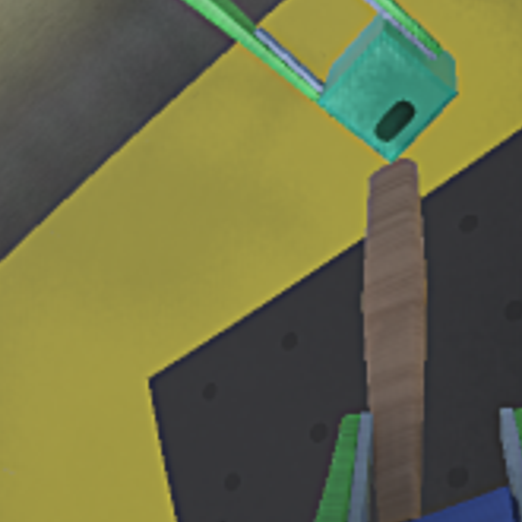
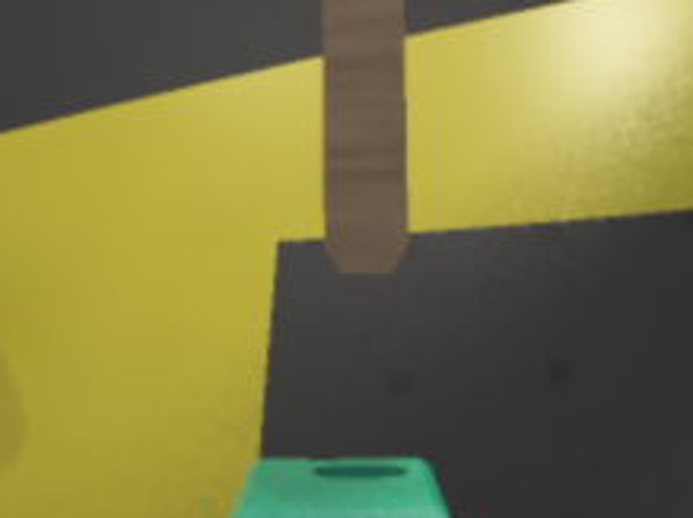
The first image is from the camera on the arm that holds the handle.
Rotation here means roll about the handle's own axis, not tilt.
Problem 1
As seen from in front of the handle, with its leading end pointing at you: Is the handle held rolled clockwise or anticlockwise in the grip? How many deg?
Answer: 24 degrees clockwise
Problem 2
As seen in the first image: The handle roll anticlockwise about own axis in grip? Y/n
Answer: yes
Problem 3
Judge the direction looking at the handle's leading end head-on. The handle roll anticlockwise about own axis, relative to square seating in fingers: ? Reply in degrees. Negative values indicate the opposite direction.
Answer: -24
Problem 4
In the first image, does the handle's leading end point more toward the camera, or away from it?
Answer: away
